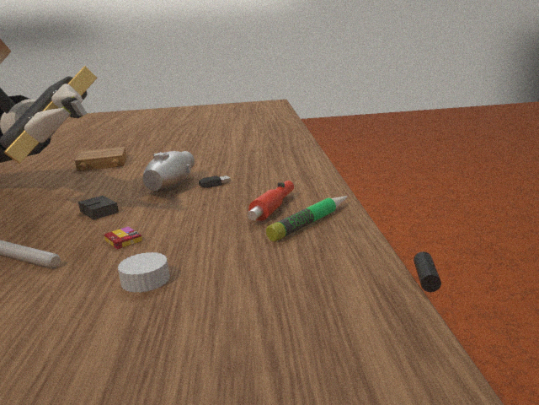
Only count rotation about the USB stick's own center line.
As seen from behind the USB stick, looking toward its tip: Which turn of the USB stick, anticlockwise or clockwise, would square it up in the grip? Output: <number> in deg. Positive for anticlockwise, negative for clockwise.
-16.4
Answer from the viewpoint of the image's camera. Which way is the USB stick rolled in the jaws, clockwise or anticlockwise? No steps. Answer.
clockwise
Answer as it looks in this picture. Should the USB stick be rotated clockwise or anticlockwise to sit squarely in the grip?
anticlockwise
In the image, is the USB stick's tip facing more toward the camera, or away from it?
toward
